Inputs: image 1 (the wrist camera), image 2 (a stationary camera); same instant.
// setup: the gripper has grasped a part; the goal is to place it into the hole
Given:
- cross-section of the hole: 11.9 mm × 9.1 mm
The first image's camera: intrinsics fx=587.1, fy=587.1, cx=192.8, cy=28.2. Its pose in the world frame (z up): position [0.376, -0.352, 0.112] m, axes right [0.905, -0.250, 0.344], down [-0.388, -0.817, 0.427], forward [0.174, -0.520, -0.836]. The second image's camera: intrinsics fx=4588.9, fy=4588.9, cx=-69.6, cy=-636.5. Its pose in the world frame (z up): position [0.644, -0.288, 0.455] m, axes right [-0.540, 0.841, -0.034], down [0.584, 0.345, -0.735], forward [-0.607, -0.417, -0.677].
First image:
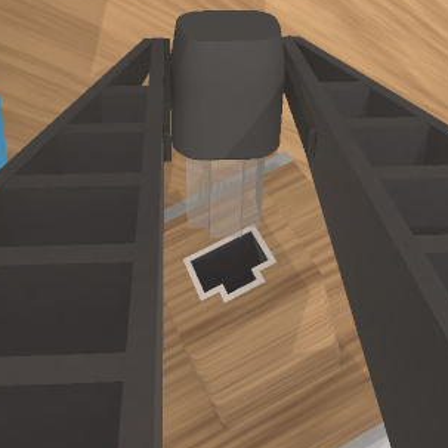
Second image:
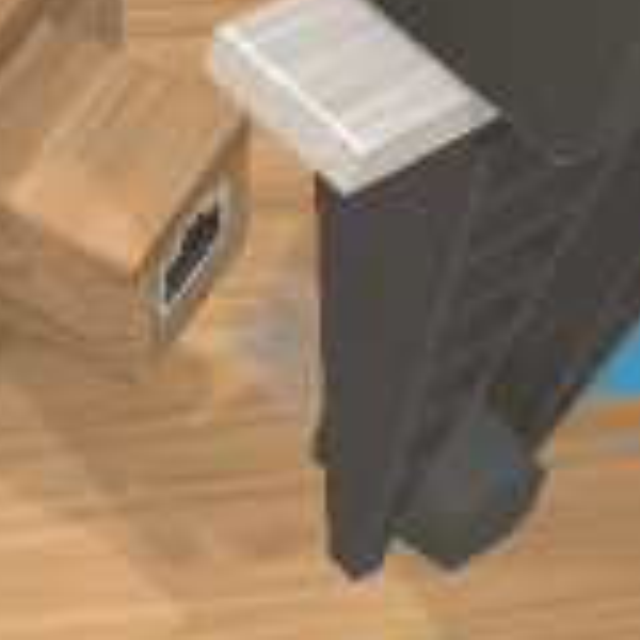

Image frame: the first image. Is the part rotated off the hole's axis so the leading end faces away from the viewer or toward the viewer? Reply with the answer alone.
toward

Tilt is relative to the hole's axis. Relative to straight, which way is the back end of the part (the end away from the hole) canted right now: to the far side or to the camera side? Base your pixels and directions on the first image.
Far side

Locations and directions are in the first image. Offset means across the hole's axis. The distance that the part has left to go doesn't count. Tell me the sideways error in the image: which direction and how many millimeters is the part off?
Right, 2 mm

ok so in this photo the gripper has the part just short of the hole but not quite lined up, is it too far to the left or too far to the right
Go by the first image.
too far to the right

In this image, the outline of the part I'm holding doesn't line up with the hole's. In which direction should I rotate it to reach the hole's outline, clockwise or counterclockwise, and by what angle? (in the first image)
Counterclockwise, 17.6°.

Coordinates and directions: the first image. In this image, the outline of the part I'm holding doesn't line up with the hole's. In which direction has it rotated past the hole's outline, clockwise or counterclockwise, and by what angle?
Clockwise, 17.6°.

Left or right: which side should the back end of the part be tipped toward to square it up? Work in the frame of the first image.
Left

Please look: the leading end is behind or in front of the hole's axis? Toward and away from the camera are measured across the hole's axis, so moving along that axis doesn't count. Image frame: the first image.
behind

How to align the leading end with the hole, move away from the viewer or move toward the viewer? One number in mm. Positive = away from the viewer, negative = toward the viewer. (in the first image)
-1
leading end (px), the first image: (222, 214)
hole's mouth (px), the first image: (228, 260)
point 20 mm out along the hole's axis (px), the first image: (200, 181)
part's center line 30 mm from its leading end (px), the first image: (227, 50)
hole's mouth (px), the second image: (192, 252)
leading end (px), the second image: (265, 309)
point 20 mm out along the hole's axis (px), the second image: (355, 332)
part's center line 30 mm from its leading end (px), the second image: (467, 493)
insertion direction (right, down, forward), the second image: [-0.84, -0.34, 0.42]
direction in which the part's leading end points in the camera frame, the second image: [-0.66, -0.53, 0.54]
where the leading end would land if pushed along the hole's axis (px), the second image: (184, 269)
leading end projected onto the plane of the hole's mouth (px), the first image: (235, 252)
